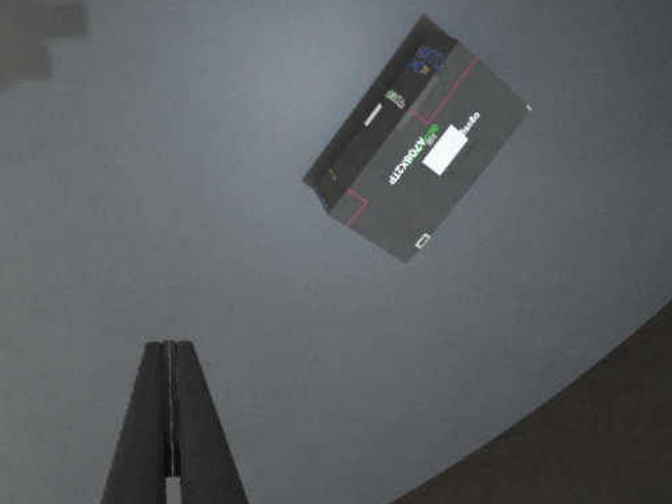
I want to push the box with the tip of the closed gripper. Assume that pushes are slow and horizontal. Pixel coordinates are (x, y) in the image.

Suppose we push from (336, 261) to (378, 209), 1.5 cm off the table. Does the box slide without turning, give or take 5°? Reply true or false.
true
